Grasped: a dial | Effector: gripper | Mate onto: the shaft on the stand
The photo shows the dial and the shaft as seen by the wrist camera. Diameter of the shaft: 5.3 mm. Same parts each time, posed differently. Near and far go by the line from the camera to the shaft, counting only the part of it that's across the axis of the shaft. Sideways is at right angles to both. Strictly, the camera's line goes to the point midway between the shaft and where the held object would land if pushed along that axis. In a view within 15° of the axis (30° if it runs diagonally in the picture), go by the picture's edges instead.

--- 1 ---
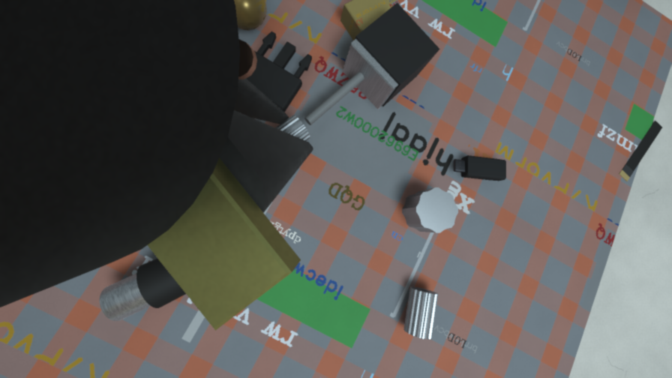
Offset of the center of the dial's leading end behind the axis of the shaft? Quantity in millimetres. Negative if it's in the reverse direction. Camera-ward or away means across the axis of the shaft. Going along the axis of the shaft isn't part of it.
+0.1
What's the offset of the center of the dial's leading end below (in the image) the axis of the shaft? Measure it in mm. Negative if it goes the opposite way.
0.0

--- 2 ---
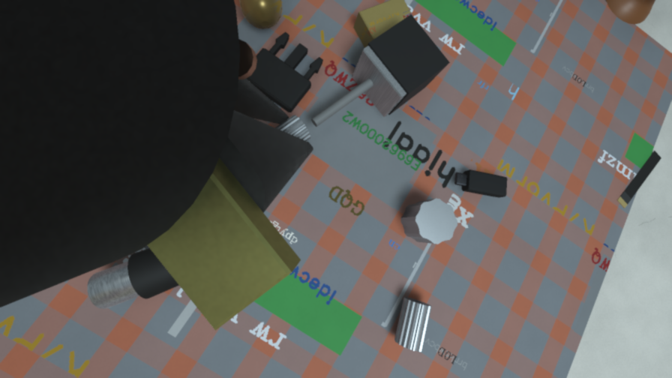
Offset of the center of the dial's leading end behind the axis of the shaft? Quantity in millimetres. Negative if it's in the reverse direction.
+1.1
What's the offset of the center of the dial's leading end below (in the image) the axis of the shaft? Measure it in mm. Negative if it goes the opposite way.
-2.1

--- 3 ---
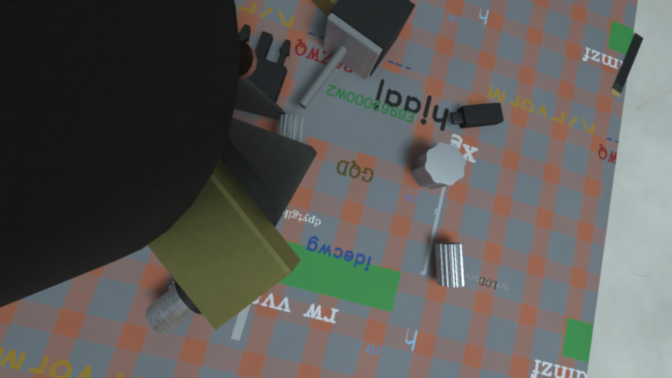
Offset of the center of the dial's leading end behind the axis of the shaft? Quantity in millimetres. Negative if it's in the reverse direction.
-0.1
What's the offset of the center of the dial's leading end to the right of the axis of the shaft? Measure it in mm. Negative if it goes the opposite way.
+0.1

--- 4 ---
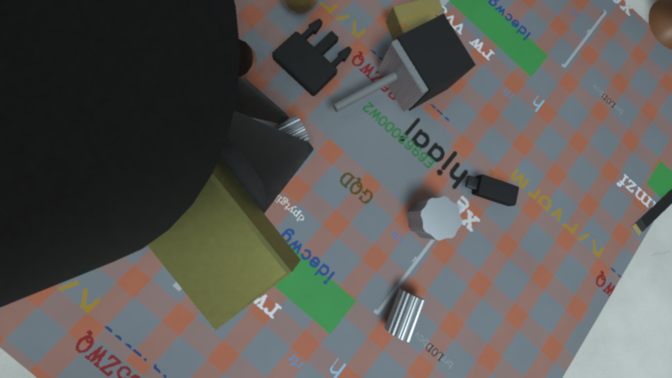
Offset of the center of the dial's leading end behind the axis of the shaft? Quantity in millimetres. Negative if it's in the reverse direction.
-3.0
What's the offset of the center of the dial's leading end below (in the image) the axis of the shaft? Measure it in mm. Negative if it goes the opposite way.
+1.4

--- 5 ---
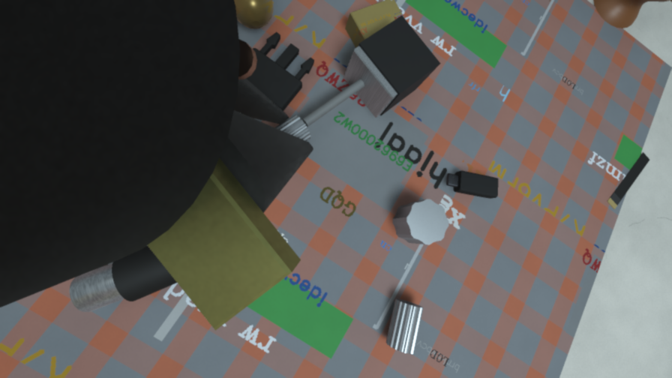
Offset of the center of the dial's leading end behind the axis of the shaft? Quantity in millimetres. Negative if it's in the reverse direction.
+0.7
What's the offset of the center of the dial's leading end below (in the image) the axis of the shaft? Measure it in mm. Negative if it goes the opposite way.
+0.9

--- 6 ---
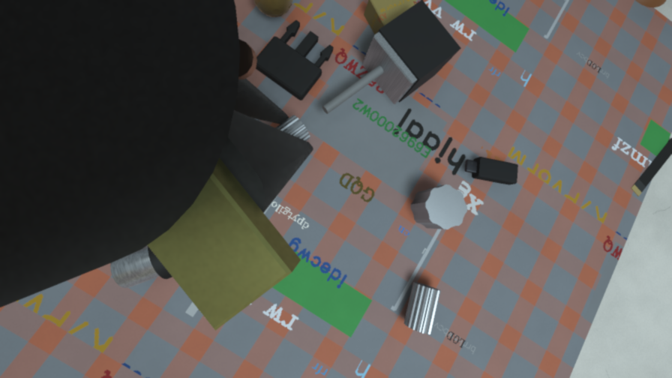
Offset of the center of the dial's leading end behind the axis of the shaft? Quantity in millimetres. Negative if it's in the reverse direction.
0.0
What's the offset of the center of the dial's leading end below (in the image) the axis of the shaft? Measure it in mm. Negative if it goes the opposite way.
0.0

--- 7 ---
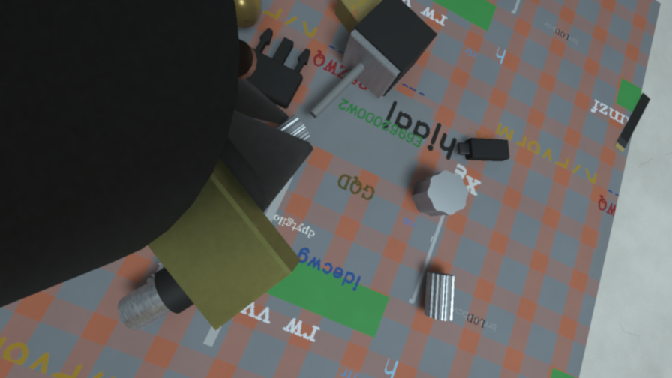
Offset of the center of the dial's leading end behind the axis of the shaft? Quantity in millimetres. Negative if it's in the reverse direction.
+1.4
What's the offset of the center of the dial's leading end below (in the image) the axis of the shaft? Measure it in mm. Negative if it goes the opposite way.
+0.3

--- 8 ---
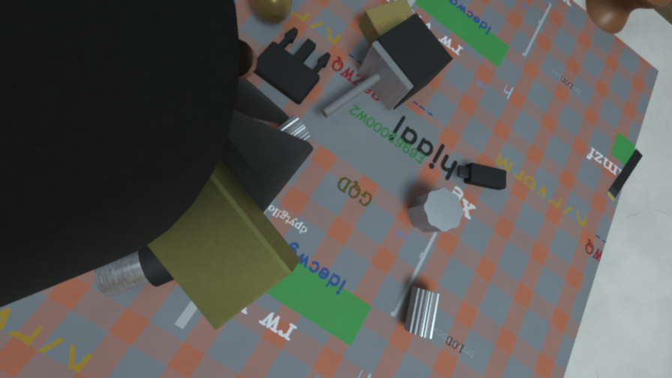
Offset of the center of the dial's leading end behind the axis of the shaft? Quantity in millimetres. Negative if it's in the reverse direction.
+0.4
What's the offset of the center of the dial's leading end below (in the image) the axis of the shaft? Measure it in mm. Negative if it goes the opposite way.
-1.0
